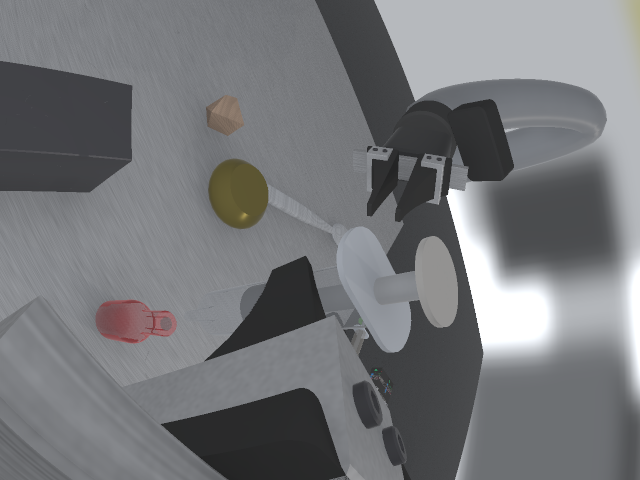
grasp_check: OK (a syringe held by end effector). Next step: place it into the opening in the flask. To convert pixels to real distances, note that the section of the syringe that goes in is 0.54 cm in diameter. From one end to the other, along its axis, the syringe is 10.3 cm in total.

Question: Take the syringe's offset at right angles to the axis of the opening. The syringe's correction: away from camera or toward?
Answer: Away from the camera.
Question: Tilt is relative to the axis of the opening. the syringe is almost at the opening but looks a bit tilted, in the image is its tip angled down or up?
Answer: its tip is angled down.
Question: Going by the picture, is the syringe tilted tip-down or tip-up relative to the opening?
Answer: tip-down
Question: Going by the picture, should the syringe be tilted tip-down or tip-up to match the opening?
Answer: tip-up
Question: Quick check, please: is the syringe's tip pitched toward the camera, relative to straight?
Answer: No
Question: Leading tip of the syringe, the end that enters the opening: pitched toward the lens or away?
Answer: Away
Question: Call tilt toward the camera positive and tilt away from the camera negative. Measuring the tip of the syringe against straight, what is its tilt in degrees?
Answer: -6°
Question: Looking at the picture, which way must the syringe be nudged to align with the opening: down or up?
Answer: Down
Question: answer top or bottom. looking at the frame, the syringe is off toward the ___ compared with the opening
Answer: top
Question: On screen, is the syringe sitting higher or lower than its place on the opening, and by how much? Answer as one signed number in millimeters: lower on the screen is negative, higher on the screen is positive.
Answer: +4 mm
